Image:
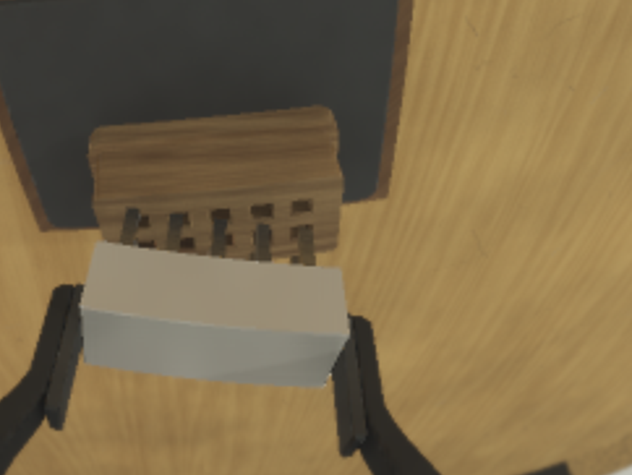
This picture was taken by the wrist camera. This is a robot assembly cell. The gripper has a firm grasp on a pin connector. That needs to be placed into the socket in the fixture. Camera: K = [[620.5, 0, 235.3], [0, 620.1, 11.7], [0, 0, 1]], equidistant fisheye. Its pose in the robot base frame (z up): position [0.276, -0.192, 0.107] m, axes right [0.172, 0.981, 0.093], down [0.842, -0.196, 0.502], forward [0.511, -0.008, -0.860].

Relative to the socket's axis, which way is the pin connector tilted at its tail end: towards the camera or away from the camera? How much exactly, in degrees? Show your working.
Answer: Leading end at (217, 238)
20 mm back along its center line: (211, 322)
If it were straight, that would be at (225, 327)
The difference has a component of 5.2 px towards the camera
At about 2.97 px/mm, that's 5.2 / 2.97 = 1.8 mm
Its tail end leans asin(1.8 / 20) = 5° that way, so its leading end points away from the camera
Final answer: towards, 5°
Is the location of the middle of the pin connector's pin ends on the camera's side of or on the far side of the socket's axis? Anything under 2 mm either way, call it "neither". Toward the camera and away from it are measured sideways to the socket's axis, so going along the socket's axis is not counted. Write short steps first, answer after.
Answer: Leading end at (217, 238), socket at (222, 229)
Gap along the axis ≈ 5.4 mm
Pushed straight in, it lands at (215, 216)
Its miss has a component of 13.7 px towards the camera
Scale that way ≈ 3.22 px/mm
Offset = 13.7 / 3.22 = 4.3 mm
Final answer: camera's side
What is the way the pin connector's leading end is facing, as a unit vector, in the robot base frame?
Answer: [0.10, 0.10, -0.99]
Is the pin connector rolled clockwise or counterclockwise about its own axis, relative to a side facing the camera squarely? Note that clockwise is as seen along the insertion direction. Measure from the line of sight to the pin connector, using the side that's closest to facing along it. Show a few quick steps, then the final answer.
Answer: Across its leading end, its midline runs from (126, 225) to (306, 246)
Square to the camera, that would run from (126, 230) to (307, 242)
So it's rolled about 4° clockwise
Final answer: clockwise
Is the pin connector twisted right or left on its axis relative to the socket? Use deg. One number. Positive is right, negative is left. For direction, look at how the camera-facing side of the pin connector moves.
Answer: 11
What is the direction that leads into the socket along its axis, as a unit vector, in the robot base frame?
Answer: [0.00, 0.00, -1.00]
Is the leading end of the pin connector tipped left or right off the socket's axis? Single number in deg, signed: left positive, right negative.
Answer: -6
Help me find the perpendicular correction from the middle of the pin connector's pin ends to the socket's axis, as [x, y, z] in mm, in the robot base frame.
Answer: [4.4, 0.5, 0.0]
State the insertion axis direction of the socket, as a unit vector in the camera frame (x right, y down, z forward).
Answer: [-0.09, -0.50, 0.86]
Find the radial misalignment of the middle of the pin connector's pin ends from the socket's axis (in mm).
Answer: 4.4 mm
